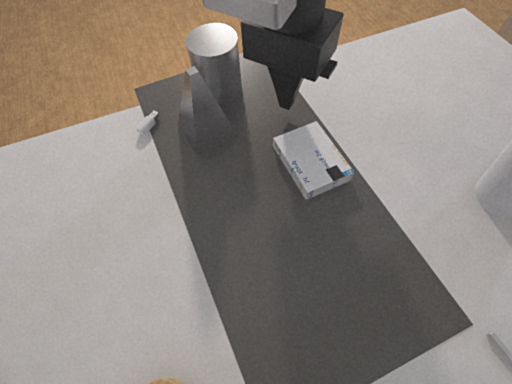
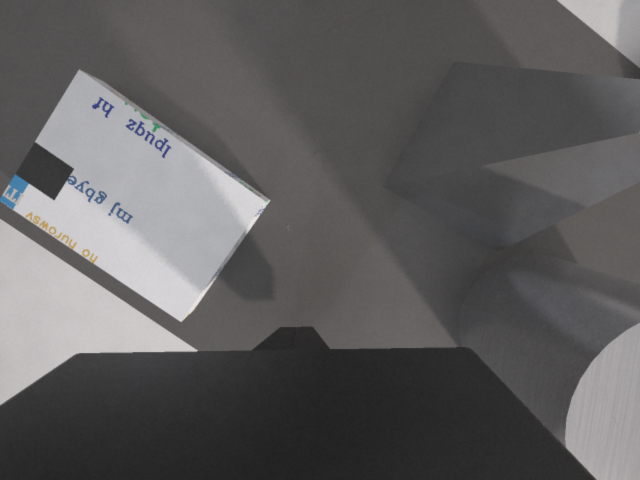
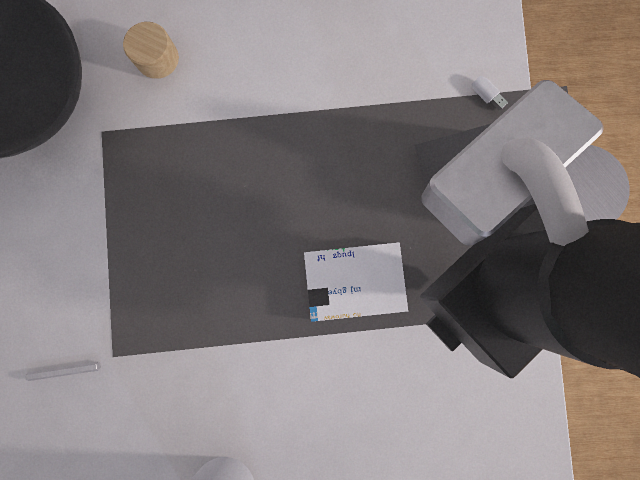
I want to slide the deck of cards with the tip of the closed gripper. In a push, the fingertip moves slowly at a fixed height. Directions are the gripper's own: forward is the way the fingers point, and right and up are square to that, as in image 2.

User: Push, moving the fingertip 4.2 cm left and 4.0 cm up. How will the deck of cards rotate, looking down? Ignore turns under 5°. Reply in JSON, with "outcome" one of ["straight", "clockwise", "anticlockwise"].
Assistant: {"outcome": "straight"}
